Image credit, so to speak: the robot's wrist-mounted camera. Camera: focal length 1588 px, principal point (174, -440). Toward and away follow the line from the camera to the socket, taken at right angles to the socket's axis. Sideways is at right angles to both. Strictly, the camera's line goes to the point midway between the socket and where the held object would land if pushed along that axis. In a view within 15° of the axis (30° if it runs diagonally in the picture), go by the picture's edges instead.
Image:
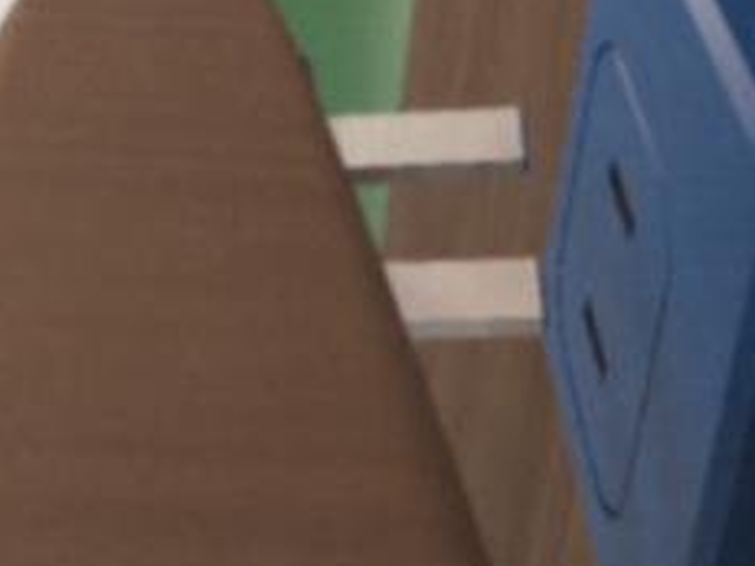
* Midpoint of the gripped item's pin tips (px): (536, 219)
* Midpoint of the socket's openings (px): (607, 270)
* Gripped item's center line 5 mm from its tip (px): (466, 222)
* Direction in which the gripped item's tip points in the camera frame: [0.98, -0.11, -0.18]
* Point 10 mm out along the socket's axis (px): (469, 260)
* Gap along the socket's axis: 5.3 mm
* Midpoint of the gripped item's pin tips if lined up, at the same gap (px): (534, 265)
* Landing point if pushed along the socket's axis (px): (609, 225)

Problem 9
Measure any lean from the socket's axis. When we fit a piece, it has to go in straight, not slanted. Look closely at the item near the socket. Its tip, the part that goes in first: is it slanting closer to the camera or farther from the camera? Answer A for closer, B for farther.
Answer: A

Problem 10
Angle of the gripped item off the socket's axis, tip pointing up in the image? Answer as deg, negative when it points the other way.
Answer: 6

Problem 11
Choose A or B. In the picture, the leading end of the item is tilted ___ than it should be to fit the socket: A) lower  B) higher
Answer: B

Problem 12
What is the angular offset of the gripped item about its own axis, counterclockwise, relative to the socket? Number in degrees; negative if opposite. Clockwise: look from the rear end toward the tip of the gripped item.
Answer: 6
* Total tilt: 14°
